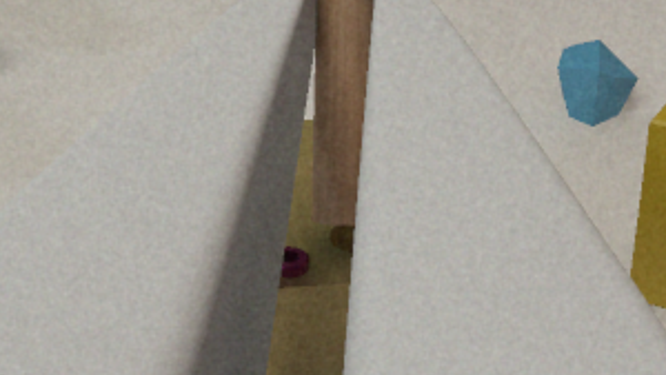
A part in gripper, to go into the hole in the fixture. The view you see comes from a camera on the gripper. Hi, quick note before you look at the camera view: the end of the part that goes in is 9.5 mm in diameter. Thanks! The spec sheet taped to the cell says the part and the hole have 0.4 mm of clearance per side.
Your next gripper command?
Tilt the part's top 25° nearer to the camera, pivoting on its tip. Shift the part 3.2 mm to the right. Then push it straight in.

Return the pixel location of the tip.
[341, 221]

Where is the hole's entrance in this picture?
[361, 235]

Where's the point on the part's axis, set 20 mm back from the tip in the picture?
[344, 96]

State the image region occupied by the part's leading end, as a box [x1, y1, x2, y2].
[311, 217, 371, 225]

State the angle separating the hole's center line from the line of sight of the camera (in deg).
57°

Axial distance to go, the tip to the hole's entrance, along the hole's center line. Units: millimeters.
3.0 mm

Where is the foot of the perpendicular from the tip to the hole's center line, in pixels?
[361, 220]

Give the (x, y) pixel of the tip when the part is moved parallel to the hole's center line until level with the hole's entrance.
[341, 236]
